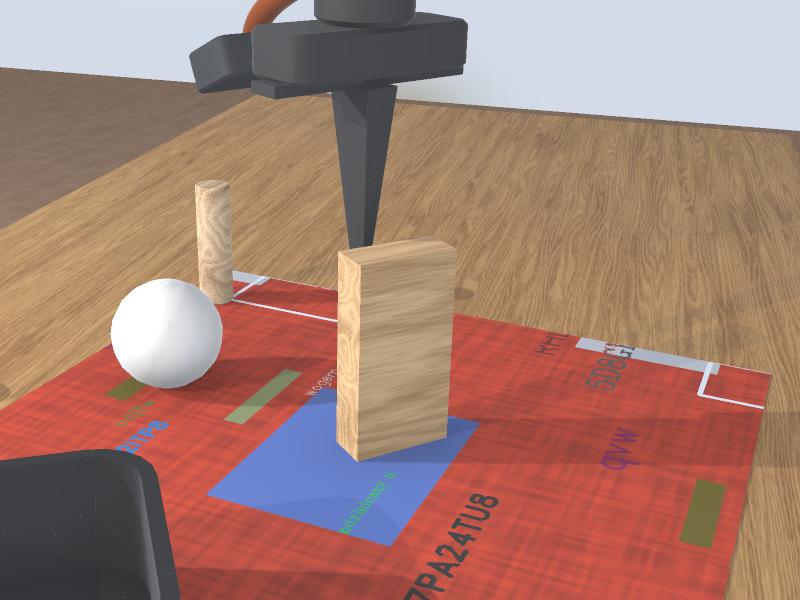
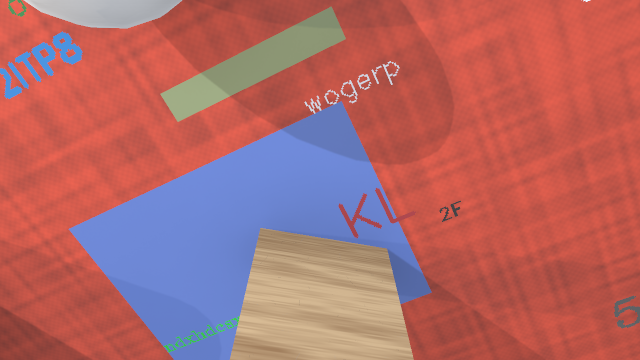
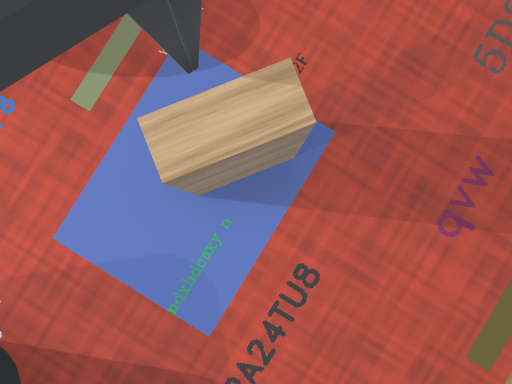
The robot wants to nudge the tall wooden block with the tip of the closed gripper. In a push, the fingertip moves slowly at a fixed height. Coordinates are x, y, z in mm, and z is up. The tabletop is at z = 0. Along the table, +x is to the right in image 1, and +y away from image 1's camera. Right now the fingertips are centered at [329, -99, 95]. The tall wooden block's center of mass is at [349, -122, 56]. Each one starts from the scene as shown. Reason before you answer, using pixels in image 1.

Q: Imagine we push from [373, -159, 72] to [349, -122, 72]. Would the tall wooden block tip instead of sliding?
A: Center of mass: [394, 348]
Path: [443, 352] to [395, 321]
The push is 72 mm up, and the edge of the base is 12 mm past the center of mass.
Tipping takes table friction over about 0.2, and most tables have more.
Answer: Yes

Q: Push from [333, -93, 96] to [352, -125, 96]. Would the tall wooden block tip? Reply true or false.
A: Center of mass: [394, 348]
Path: [368, 259] to [402, 281]
The push is 96 mm up, and the edge of the base is 12 mm past the center of mass.
Tipping takes table friction over about 0.1, and most tables have more.
Answer: true
